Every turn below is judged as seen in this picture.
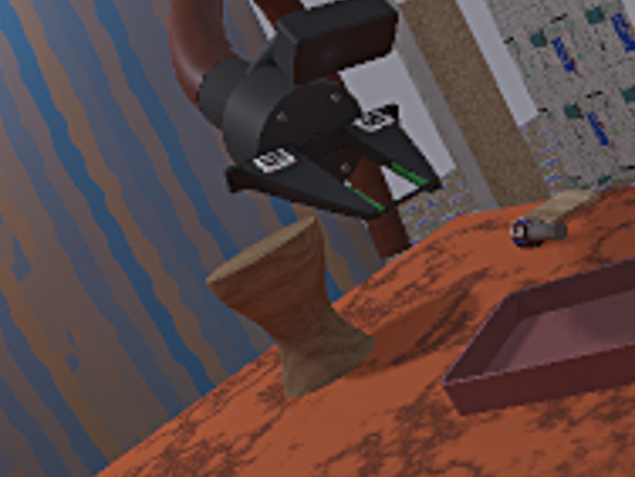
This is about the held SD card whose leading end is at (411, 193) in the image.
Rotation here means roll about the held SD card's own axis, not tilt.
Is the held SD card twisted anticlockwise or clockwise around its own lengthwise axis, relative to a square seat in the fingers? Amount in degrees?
Anticlockwise, 4.2°
